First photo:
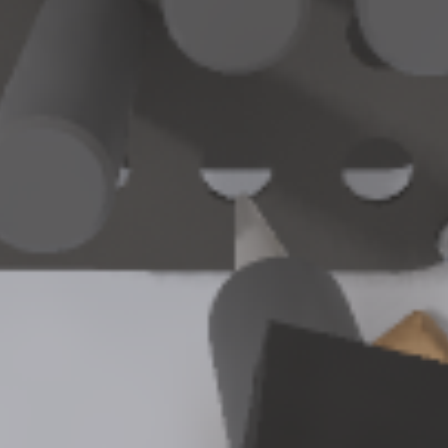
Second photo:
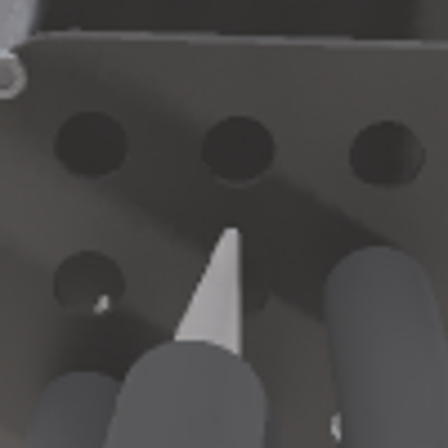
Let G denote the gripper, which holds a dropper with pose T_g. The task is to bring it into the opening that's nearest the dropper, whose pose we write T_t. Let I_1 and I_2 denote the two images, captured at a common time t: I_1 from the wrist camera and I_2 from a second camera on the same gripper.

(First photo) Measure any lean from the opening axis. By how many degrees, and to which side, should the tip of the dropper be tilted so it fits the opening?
5° to the right
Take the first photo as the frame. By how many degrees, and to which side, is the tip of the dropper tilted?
5° to the left
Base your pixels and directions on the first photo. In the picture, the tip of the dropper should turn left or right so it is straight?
right
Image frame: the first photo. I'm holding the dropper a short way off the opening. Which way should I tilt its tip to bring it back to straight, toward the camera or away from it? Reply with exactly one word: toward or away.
toward
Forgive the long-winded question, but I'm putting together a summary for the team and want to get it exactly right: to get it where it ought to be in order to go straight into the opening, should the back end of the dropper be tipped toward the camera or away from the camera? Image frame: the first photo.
Away
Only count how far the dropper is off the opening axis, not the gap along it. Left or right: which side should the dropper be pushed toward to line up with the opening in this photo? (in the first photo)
left
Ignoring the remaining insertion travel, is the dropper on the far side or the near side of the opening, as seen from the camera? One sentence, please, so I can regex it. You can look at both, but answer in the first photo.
It is on the near side.
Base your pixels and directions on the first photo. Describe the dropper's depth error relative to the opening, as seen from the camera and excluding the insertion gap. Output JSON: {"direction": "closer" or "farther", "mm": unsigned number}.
{"direction": "closer", "mm": 3.6}
